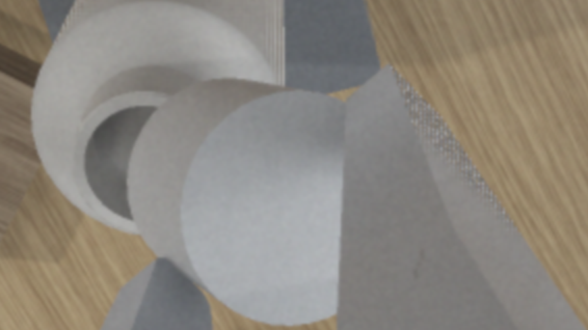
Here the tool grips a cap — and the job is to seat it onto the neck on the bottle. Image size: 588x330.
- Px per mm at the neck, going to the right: 7.4
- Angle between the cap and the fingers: 25 degrees

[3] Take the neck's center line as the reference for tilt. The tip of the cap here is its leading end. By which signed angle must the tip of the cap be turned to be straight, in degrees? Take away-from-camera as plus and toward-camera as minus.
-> -19°

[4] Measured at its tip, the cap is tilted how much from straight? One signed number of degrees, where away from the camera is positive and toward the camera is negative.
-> +19°
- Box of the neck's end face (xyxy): [73, 95, 220, 232]
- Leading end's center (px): (226, 180)
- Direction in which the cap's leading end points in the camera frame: [-0.24, -0.08, 0.97]

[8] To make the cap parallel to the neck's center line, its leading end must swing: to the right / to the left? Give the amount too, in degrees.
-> 17 degrees right

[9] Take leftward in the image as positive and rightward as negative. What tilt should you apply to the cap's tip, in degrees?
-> -17°
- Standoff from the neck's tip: 13.8 mm

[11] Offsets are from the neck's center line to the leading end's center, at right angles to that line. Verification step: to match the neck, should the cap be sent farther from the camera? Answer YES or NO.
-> YES

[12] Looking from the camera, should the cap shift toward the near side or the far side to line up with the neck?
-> Far side
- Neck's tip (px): (147, 165)
